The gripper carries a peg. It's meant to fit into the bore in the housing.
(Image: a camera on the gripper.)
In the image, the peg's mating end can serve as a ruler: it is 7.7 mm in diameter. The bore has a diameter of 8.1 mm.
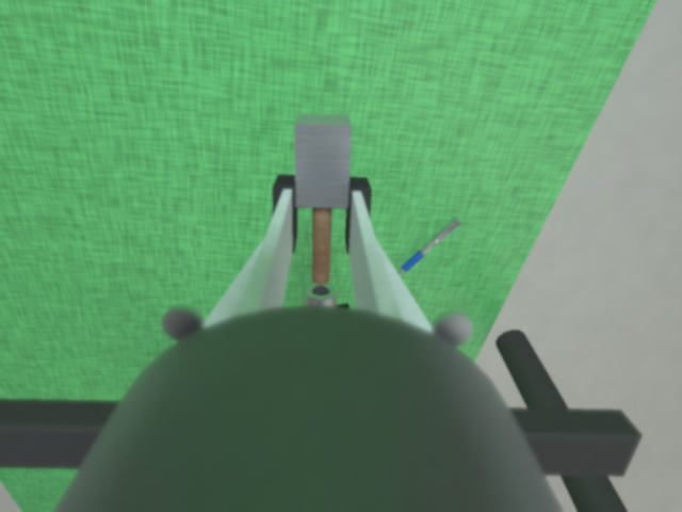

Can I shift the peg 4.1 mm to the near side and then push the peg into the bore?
No. That move goes the wrong way. Shift the peg 4.1 mm to the far side. Then push it straight in.
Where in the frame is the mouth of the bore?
x=320, y=290
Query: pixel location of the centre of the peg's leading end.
x=320, y=280
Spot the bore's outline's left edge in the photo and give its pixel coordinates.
x=311, y=290
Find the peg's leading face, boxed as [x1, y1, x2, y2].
[313, 277, 328, 284]
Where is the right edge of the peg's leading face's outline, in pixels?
x=328, y=281
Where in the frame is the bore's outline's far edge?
x=321, y=285
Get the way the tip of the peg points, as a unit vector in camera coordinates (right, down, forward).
[-0.02, 0.88, 0.48]
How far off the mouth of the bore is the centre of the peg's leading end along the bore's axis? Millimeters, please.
7.4 mm
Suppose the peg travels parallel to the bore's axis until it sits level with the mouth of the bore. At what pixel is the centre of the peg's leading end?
x=320, y=295
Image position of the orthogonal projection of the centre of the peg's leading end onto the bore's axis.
x=321, y=276
